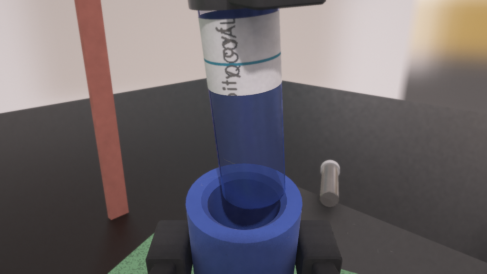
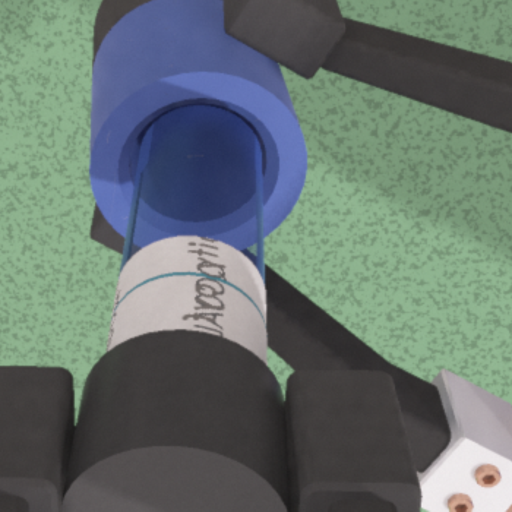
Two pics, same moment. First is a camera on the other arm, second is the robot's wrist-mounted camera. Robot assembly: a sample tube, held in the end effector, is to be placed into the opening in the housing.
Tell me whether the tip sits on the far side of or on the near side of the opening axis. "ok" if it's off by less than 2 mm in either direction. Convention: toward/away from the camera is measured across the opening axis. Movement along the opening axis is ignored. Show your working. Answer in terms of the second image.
The second image: tip at x=200, y=154, opening at x=199, y=170
The first image: tip at x=254, y=191, opening at x=244, y=197
Let g be the gap along the axis, d the offset away from the second image's camera, and s the offset to the right in the second image
s ≈ 0.6 mm
In the second image it looks -2.1 mm out along the axis: 0.52 g + 0.85 d = -2.1
In the first image it looks 1.8 mm out along the axis: 0.74 g - 0.42 d - 0.52 s = 1.8
Solving: g = 1.1 mm, d = -3.1 mm
=> near side
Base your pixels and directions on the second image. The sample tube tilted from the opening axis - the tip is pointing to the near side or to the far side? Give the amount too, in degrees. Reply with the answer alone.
near side, 1°
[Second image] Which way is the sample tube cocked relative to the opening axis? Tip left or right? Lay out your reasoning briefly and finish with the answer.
Tip at x=200, y=154
50 mm back along its center line: x=182, y=417
If it were straight, that would be at x=240, y=407
The difference has a component of 59.4 px left
At about 9.96 px/mm, that's 59.4 / 9.96 = 6.0 mm
Its rear end leans asin(6.0 / 50) = 7° that way, so its tip points right
=> right
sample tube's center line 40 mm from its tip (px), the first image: x=241, y=44
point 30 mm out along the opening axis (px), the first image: x=244, y=97
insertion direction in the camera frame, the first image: [0.00, 0.85, 0.53]
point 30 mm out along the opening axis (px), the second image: x=218, y=300
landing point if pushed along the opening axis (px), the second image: x=200, y=151
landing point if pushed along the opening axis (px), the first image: x=254, y=194
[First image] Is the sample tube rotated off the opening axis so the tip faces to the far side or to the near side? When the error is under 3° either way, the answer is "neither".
near side
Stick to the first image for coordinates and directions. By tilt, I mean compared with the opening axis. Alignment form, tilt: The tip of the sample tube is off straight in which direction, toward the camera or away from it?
The tip is off straight by 5° toward the camera.
